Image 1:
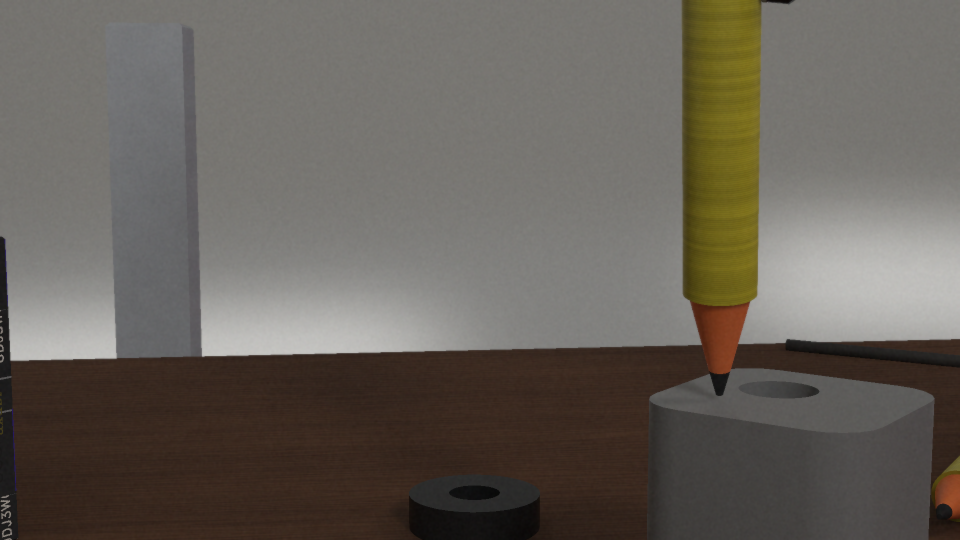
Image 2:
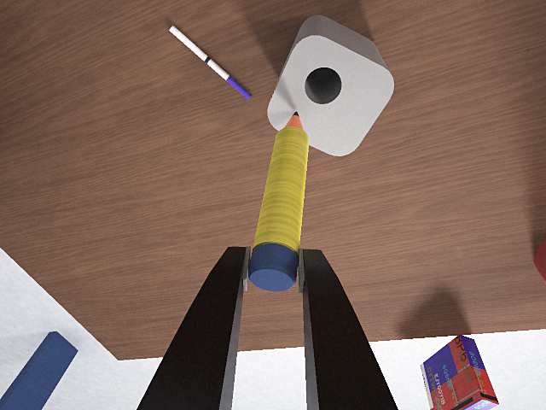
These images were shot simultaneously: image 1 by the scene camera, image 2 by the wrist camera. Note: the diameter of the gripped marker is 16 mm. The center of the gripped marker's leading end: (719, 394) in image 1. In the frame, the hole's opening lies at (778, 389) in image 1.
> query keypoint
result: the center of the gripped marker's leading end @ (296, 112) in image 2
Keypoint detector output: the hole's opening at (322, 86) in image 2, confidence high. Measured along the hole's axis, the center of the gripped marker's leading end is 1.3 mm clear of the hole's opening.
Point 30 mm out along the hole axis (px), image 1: (782, 259)
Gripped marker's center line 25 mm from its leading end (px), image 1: (720, 287)
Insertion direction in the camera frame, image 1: [0.00, 0.99, 0.14]
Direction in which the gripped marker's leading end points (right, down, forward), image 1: [0.05, 0.95, 0.32]
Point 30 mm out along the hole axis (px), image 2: (322, 108)
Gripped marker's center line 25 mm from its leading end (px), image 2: (291, 142)
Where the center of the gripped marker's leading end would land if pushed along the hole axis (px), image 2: (296, 112)
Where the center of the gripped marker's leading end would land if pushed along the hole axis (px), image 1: (719, 400)
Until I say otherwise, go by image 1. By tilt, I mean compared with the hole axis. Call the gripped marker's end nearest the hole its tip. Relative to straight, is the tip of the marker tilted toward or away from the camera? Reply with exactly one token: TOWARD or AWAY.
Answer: AWAY
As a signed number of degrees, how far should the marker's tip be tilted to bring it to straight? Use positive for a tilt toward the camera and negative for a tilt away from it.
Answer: +11.1°
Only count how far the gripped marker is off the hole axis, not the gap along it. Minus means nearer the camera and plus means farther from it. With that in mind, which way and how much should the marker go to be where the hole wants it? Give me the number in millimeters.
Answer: +13.3 mm
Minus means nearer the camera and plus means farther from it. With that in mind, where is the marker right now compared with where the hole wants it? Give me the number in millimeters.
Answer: -13.3 mm
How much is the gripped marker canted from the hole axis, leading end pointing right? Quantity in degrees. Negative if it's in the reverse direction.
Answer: 0.7
